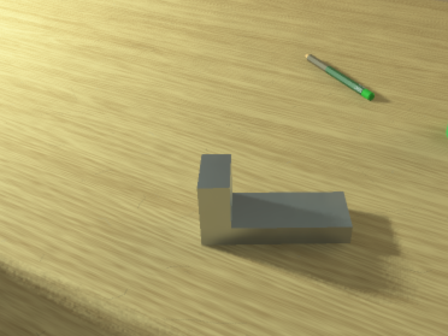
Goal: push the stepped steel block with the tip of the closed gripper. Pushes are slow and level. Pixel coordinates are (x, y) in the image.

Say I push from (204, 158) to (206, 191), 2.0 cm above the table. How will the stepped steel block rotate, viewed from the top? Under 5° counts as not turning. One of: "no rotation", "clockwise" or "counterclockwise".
counterclockwise
